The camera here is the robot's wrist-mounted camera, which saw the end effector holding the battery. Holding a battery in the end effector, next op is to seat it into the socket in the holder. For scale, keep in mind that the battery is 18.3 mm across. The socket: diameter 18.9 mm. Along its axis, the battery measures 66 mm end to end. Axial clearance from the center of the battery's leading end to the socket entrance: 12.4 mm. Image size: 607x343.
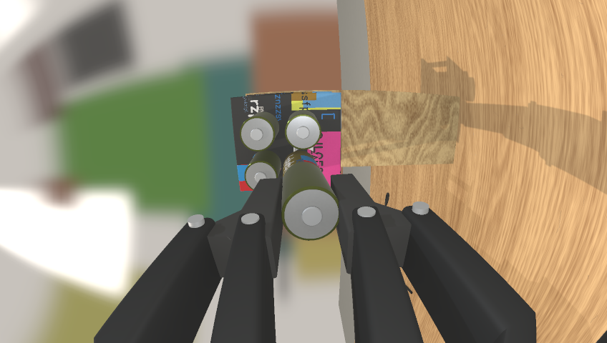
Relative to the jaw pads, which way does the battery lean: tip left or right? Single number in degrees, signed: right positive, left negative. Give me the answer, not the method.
-4

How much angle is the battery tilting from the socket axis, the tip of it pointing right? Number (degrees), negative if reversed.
-3

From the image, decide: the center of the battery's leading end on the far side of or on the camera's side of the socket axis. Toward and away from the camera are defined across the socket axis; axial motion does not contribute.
Camera's side

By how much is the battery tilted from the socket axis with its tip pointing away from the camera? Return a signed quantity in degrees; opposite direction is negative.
5

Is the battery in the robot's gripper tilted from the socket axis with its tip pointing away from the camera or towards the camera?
Away

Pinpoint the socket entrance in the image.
(303, 163)

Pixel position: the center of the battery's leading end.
(299, 166)

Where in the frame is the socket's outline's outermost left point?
(288, 163)

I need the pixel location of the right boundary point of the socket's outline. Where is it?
(319, 163)

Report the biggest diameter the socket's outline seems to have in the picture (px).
31 px

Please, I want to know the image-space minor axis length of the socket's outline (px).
29 px

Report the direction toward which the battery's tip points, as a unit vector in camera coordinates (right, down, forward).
[-0.07, -0.25, 0.97]

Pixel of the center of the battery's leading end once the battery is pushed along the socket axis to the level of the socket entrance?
(299, 160)

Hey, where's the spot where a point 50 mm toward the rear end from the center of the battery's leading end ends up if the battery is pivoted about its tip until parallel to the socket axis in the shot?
(299, 209)
